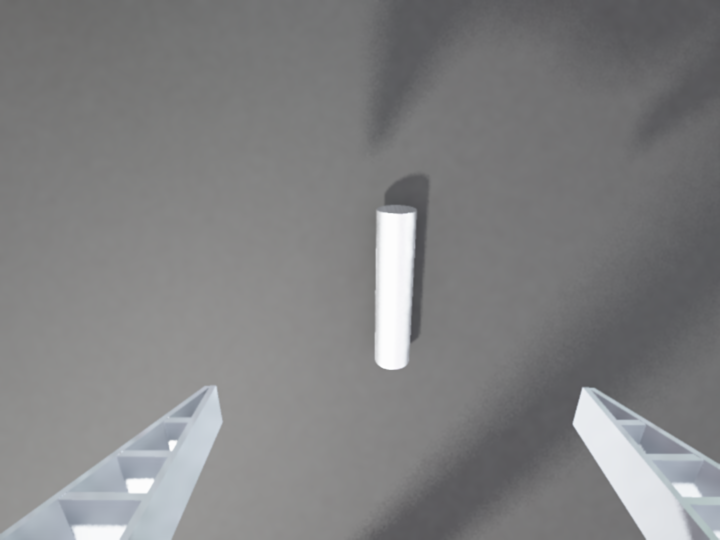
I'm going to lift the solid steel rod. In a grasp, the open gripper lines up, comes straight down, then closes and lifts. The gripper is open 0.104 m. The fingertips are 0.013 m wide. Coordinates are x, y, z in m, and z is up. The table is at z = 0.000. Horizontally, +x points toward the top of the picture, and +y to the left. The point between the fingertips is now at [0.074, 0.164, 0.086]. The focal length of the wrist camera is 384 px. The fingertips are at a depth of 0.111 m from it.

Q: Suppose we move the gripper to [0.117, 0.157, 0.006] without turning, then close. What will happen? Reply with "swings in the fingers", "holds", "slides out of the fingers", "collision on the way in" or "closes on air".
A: holds
